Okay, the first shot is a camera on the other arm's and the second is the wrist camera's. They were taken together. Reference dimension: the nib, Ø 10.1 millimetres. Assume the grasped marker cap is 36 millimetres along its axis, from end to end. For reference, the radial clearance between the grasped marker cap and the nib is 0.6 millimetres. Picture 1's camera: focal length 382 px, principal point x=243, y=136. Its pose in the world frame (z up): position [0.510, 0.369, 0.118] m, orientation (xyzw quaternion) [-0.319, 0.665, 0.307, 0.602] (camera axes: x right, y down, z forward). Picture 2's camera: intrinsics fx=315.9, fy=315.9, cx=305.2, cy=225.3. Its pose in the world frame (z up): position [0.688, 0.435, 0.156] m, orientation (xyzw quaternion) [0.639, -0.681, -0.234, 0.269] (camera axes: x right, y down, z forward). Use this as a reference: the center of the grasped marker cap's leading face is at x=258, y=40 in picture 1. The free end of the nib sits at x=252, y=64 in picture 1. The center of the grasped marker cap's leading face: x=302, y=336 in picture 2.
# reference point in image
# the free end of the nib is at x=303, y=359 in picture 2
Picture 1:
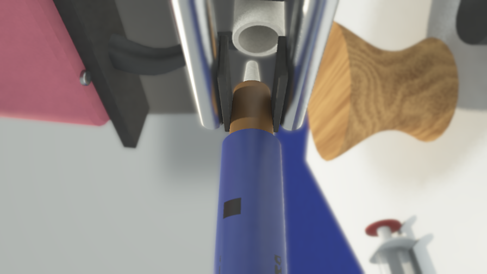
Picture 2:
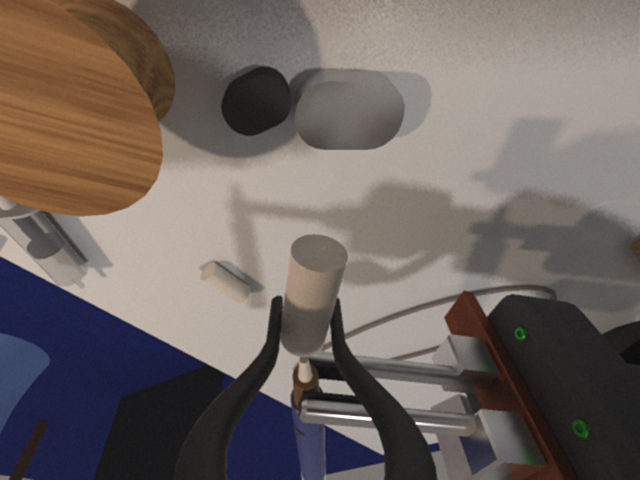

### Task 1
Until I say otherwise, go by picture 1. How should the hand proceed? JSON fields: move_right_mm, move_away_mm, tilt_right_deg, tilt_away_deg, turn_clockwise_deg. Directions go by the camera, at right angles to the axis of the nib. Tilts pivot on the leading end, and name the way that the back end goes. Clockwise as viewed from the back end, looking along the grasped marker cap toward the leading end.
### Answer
{"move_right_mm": -1.7, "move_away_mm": -0.1, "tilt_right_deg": -1, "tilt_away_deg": 10, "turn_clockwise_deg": 0}
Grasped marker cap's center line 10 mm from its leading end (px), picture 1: x=259, y=13
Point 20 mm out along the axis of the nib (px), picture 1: x=252, y=18
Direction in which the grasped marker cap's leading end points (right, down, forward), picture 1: [-0.03, 0.88, -0.47]
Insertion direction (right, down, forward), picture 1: [-0.02, 0.79, -0.61]
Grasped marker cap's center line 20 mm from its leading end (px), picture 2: x=310, y=294
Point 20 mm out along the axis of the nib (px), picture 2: x=300, y=321
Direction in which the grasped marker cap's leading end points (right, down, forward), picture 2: [-0.13, 0.80, 0.58]
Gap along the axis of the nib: 10 mm
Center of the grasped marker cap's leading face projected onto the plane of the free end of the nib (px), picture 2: x=303, y=354
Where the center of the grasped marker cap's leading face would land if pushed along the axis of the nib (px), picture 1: x=258, y=64
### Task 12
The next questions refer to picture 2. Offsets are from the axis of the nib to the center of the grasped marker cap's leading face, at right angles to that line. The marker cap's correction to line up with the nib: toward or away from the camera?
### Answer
Toward
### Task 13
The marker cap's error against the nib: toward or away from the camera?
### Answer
Away
